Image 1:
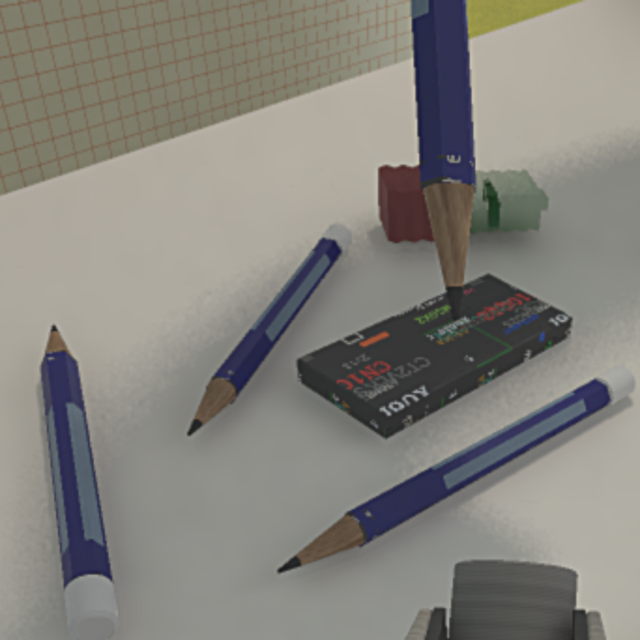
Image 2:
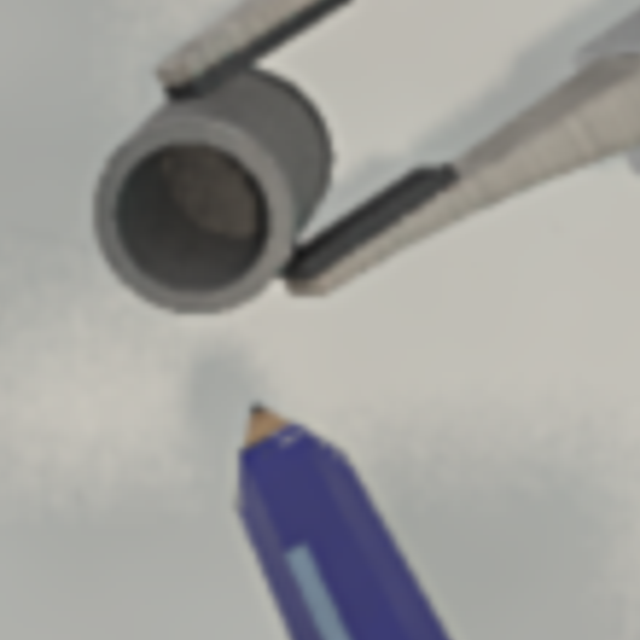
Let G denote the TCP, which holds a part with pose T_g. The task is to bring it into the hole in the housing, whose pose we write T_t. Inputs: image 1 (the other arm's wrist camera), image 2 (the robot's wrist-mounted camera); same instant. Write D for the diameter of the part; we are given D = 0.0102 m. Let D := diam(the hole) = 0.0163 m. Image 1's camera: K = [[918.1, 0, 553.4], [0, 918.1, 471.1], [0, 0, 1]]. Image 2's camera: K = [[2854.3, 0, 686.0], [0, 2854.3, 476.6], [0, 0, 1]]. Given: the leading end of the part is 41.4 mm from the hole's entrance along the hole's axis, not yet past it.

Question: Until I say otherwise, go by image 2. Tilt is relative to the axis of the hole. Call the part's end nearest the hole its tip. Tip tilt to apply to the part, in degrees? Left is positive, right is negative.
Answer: -16°

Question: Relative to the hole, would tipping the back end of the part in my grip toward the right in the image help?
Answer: No

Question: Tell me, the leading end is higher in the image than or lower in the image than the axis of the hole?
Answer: lower

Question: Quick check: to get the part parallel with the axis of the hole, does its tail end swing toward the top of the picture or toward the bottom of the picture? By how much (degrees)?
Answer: down, 1°
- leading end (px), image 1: [456, 320]
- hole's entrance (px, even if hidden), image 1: [516, 568]
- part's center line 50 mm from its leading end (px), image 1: [440, 29]
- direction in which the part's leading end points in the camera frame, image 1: [0.05, 1.00, 0.02]
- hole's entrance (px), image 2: [192, 218]
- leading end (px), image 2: [256, 410]
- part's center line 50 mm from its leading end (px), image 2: [341, 583]
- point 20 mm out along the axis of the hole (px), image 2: [157, 263]
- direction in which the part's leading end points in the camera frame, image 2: [-0.27, -0.28, 0.92]
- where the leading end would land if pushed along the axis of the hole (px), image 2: [315, 299]
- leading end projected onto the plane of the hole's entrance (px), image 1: [432, 557]
